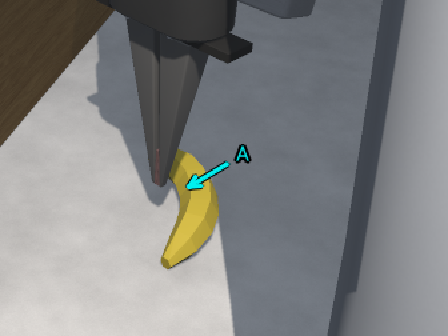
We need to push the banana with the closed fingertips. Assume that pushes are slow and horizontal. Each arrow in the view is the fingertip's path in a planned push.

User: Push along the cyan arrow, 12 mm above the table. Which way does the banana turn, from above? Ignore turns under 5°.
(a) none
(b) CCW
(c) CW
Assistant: b
